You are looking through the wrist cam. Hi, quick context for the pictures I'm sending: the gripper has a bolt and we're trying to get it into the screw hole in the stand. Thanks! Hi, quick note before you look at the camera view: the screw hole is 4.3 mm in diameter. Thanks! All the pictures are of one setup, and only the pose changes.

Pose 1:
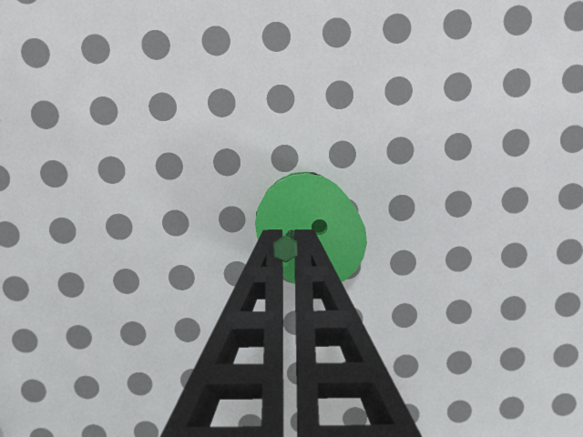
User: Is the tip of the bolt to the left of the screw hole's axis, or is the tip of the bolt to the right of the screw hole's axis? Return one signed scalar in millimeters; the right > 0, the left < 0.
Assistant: -7.4
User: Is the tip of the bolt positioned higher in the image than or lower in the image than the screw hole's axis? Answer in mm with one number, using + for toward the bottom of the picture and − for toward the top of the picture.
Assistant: 0.2
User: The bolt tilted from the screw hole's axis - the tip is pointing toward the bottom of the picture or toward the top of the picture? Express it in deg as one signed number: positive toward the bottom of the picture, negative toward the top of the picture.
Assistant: 2
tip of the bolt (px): [292, 235]
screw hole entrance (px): [319, 227]

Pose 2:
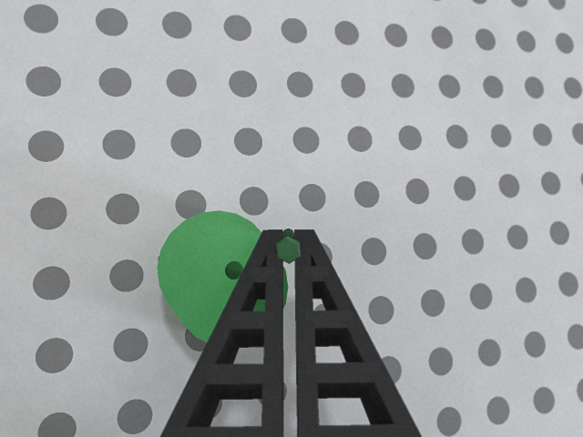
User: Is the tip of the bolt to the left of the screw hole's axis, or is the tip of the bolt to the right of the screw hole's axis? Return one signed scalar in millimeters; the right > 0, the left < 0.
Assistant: 12.9
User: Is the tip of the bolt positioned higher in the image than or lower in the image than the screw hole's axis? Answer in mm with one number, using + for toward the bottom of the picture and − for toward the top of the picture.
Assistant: -8.8
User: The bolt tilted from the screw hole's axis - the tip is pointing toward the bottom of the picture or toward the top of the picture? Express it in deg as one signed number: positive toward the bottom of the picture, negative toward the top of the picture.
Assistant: -17
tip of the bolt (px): [288, 234]
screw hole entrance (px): [234, 270]

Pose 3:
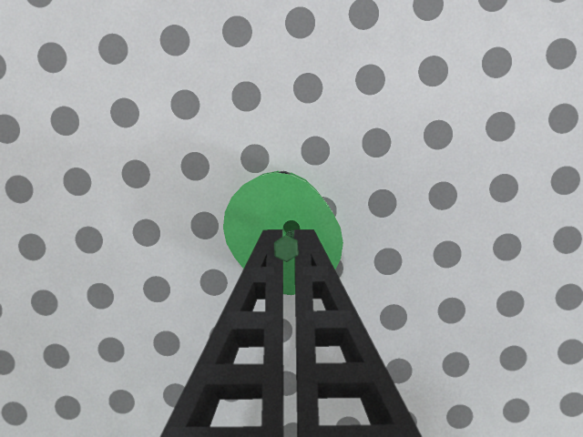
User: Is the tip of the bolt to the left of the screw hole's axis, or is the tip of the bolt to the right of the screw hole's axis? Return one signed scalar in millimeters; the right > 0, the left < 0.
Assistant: 0.2
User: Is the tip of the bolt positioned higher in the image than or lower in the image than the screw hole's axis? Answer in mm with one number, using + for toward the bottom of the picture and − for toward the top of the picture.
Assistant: 1.1
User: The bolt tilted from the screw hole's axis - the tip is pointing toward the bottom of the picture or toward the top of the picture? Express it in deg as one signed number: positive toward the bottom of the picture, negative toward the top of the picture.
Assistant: 2
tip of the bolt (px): [291, 236]
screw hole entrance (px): [291, 228]

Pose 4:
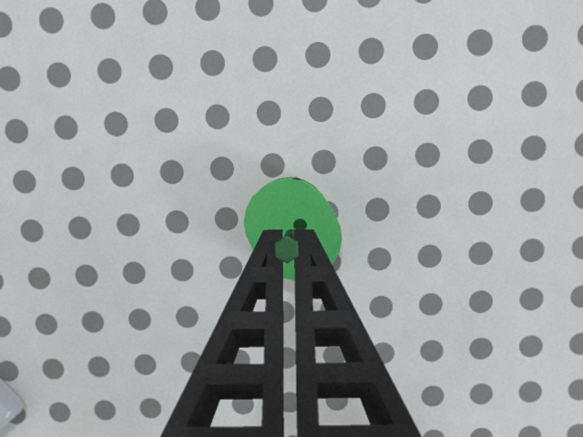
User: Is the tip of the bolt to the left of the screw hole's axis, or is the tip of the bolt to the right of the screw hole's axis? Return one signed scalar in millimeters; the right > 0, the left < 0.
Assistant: -1.8
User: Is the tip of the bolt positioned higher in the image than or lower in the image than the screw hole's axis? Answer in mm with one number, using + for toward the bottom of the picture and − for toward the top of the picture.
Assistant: -2.0
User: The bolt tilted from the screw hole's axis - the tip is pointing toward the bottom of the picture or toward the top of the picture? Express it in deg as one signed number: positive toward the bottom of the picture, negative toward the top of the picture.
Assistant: 0
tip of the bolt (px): [291, 234]
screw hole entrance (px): [300, 225]

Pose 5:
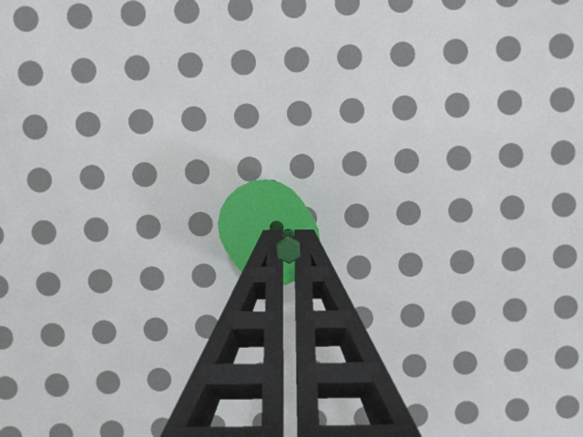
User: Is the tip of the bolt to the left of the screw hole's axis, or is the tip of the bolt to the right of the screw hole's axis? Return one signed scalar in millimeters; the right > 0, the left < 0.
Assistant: 3.5
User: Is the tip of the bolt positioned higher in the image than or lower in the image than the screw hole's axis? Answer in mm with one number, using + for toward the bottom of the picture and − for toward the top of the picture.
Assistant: -0.2
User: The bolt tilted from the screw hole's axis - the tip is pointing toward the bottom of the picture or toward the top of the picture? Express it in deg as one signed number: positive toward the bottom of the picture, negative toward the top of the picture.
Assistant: -6
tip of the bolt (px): [288, 234]
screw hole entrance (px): [276, 228]

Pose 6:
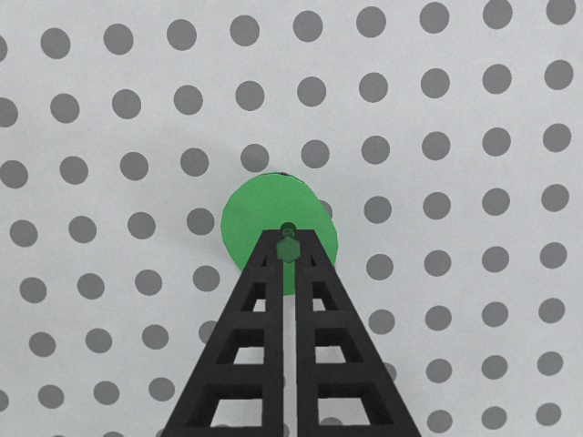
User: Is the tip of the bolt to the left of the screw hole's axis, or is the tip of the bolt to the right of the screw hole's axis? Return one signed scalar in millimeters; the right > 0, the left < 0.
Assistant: 0.0
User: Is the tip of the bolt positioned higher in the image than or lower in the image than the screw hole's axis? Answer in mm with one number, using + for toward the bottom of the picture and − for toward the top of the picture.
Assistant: 0.0
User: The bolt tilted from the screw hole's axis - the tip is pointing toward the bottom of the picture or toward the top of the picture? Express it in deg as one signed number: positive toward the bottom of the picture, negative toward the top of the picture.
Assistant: 0
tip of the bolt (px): [288, 234]
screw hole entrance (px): [288, 230]

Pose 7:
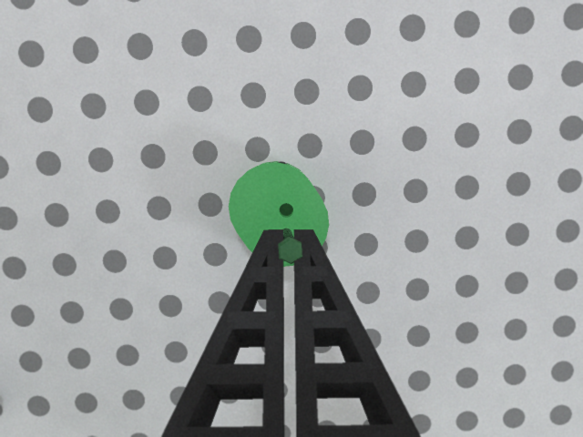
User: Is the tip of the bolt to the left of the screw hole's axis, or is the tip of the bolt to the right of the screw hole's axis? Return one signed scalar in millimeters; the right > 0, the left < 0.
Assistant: 0.0
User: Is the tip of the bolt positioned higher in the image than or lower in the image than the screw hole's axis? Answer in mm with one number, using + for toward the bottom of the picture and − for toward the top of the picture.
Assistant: 2.3
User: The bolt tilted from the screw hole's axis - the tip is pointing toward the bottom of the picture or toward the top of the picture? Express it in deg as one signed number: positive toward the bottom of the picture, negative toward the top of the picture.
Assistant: 0
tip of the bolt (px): [286, 233]
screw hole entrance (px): [286, 210]

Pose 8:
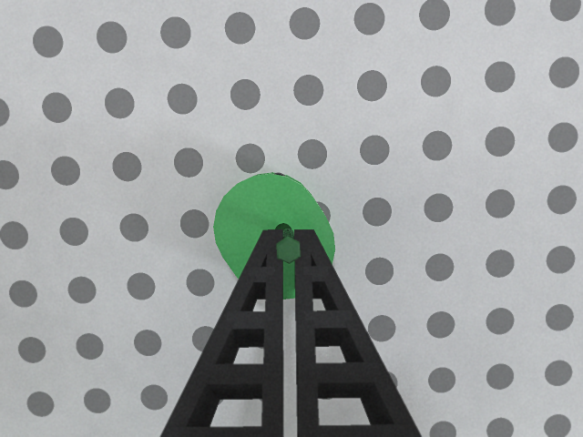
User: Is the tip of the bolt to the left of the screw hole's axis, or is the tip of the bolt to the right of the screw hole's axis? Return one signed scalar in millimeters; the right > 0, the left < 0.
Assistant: 1.2
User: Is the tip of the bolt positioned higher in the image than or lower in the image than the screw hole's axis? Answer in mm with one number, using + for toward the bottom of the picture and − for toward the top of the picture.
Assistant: 0.3
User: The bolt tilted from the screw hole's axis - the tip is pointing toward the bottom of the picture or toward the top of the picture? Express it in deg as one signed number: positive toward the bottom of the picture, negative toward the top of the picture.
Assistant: -1
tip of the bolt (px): [288, 234]
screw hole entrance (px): [283, 231]
